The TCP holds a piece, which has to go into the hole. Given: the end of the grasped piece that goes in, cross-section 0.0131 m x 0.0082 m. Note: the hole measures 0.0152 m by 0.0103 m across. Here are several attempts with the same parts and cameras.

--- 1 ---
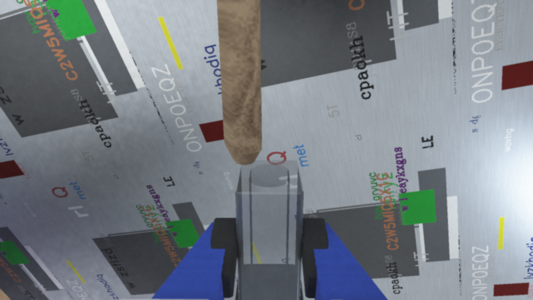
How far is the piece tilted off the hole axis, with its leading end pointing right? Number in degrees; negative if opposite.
0

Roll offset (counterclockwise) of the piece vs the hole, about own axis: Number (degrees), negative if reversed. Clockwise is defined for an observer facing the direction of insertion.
22

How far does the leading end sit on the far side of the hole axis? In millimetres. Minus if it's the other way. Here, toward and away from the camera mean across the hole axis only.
2.8
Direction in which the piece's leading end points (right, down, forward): [0.01, 0.93, 0.37]
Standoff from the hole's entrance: 3.4 mm

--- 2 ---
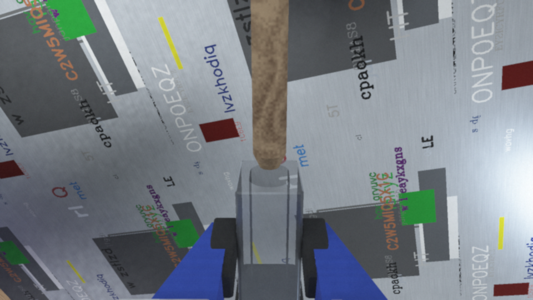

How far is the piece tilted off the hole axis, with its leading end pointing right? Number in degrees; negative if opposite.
0

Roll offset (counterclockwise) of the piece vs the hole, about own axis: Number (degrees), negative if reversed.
0

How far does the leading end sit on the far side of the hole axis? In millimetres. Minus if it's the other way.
0.0
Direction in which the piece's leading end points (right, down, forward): [0.00, 0.94, 0.34]
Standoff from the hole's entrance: 3.0 mm

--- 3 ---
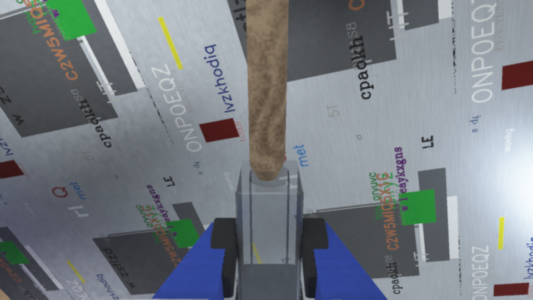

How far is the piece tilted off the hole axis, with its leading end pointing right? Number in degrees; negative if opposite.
0

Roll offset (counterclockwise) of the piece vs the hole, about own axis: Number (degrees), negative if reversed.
-7

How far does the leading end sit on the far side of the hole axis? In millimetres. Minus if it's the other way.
-2.0
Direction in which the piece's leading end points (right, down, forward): [0.00, 0.90, 0.43]
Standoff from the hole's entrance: 1.3 mm

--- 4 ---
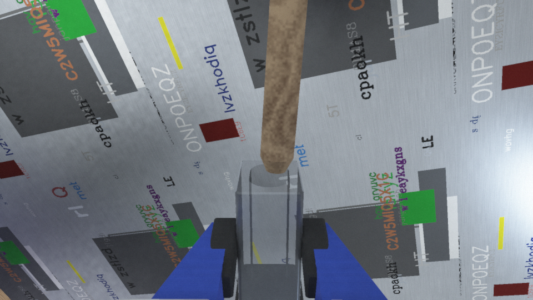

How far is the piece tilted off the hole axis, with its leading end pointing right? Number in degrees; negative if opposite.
-4

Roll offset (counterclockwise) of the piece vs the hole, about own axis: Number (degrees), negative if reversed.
-2

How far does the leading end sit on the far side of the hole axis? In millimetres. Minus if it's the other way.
-1.0
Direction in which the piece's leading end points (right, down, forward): [-0.06, 0.95, 0.30]
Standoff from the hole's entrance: 2.2 mm

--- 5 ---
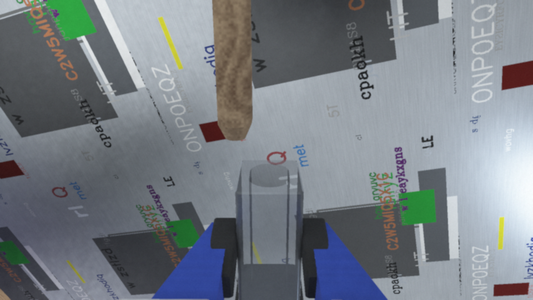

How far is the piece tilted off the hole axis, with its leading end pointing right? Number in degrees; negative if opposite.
0

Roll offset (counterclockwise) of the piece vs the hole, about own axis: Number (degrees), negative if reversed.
0

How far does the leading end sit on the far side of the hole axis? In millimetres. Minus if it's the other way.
1.0
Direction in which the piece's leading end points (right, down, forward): [0.00, 0.94, 0.34]
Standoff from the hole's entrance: 10.4 mm

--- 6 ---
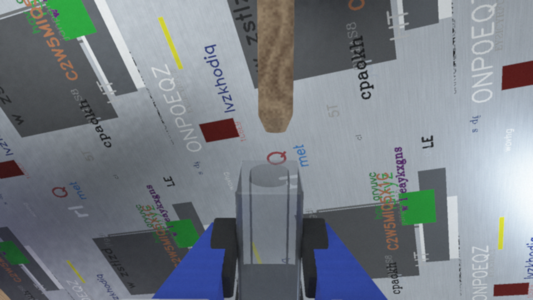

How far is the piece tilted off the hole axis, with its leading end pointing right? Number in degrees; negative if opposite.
0

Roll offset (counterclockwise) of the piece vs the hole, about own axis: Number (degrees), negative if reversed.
-5
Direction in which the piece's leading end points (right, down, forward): [0.00, 0.97, 0.25]
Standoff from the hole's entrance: 12.2 mm

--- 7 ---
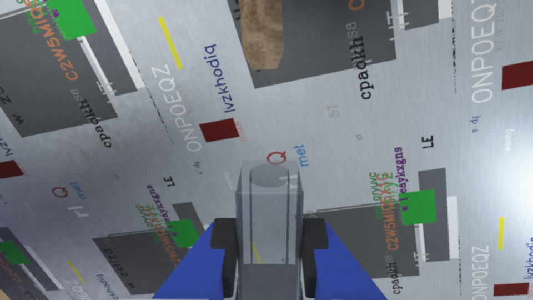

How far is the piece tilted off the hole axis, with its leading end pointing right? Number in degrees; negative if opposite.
3

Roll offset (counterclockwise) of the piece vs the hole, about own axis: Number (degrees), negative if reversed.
-16

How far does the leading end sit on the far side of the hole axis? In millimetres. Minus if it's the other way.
1.6
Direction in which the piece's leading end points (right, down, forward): [0.06, 0.97, 0.22]
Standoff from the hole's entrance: 26.8 mm

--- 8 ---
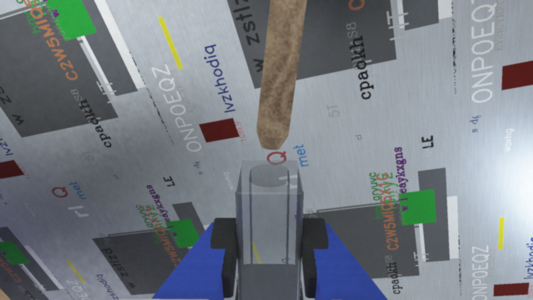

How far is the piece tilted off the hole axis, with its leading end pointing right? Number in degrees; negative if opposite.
-7

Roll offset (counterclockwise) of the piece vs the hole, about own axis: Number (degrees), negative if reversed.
2

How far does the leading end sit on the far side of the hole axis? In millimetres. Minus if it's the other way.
4.5
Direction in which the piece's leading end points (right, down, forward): [-0.11, 0.95, 0.31]
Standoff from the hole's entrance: 6.5 mm
